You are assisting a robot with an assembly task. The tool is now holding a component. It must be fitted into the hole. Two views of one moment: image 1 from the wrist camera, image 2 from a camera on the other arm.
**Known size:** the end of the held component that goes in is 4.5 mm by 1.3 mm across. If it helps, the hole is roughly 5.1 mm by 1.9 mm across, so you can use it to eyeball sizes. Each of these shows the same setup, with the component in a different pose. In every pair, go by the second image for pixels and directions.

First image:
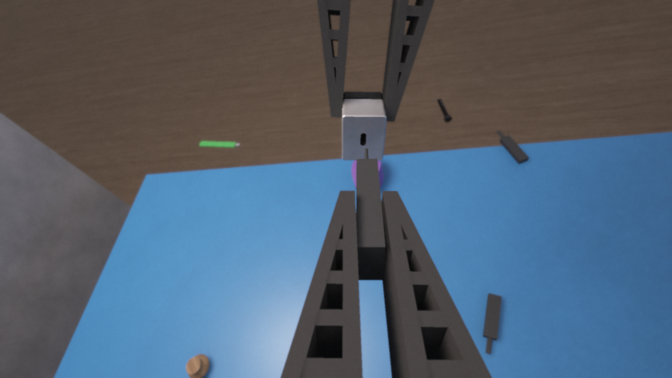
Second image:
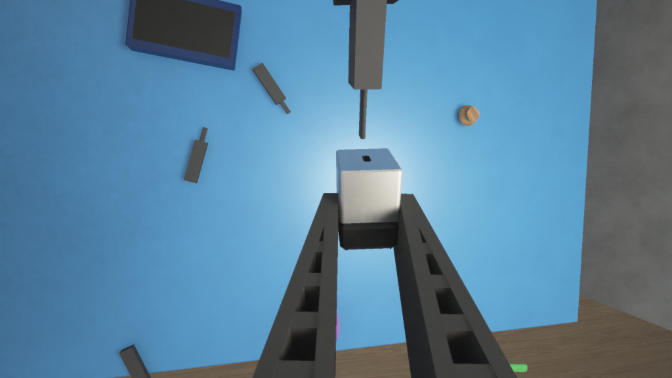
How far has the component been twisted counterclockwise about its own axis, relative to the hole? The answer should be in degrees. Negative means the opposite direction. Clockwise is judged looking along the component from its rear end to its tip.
3
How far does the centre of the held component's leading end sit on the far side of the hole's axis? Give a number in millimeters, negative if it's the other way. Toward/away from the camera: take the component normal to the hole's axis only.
2.6
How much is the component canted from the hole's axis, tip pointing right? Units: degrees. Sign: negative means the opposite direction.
-1
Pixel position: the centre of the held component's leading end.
(361, 137)
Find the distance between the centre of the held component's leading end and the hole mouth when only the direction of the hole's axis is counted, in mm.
5.3

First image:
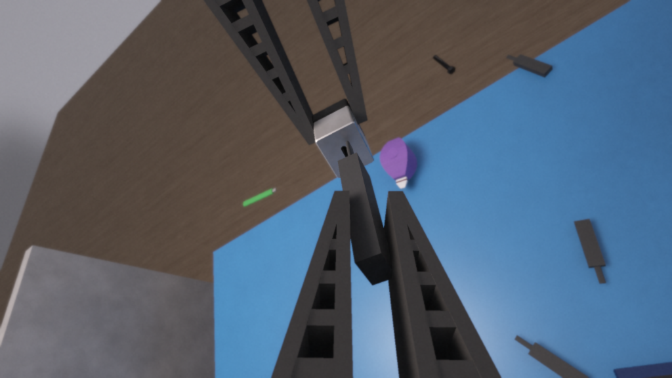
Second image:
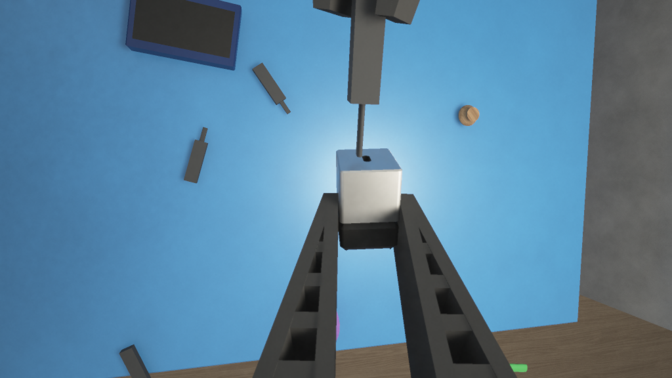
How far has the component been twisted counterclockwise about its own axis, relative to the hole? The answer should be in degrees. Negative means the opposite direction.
0
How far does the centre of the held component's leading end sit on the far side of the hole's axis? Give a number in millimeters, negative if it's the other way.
-3.1
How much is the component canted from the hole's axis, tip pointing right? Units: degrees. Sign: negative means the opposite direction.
-3
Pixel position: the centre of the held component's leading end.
(358, 155)
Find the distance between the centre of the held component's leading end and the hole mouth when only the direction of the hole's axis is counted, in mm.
1.9

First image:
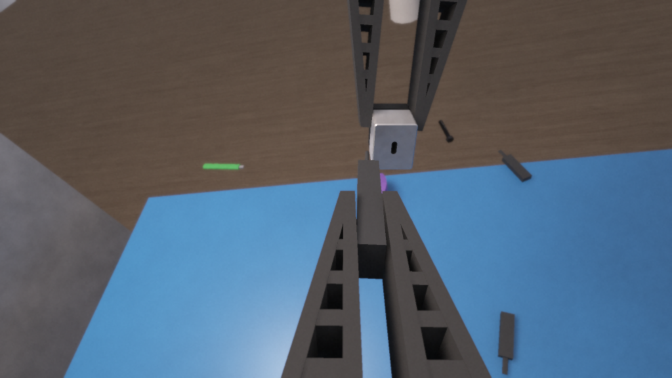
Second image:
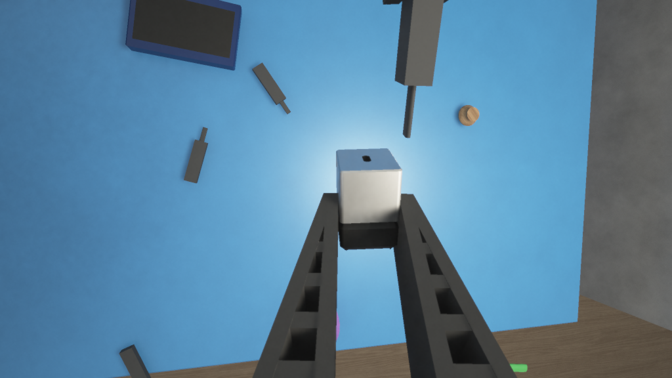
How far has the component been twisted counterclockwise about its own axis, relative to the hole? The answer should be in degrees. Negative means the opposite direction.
0
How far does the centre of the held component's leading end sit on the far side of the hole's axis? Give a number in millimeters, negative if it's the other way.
2.3
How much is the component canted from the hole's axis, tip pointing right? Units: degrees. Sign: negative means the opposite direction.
-3
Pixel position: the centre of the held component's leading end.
(406, 136)
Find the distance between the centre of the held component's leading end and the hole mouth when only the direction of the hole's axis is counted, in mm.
5.9

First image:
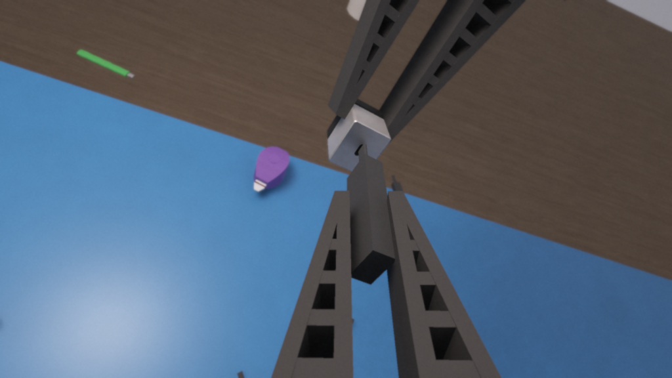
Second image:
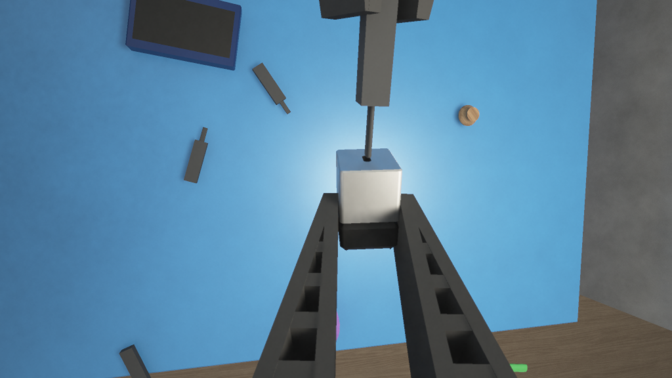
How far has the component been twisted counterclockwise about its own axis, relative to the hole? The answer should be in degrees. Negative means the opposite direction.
1
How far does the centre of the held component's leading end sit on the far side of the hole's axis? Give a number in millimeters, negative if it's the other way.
-1.7
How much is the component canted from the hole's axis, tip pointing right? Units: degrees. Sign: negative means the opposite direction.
-3
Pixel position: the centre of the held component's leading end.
(367, 155)
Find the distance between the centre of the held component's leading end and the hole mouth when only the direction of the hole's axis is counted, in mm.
1.3

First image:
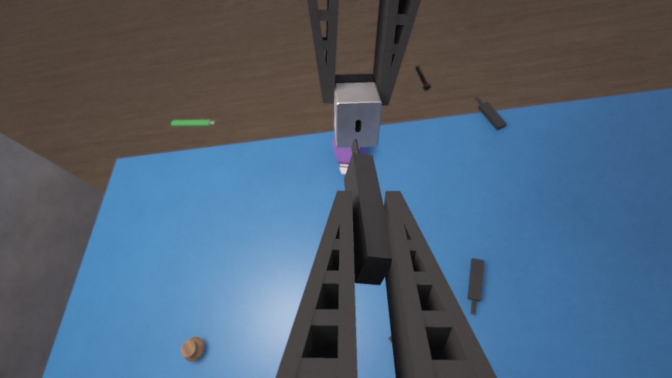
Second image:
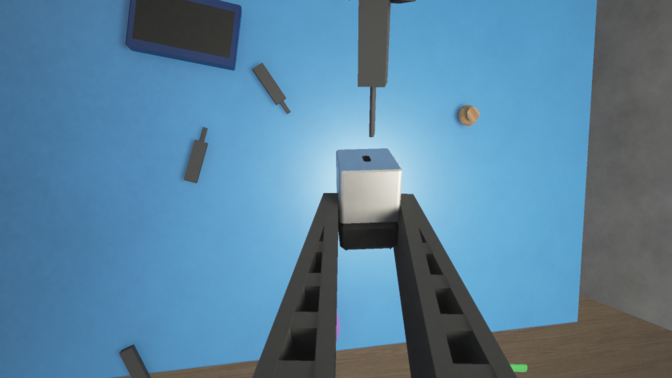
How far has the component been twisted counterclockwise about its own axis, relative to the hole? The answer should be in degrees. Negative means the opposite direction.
-13
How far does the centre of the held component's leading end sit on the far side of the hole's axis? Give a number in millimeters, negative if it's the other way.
4.0
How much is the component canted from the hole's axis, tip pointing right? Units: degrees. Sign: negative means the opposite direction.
0
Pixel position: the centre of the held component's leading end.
(371, 135)
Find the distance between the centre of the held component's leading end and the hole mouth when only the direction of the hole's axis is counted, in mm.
5.4
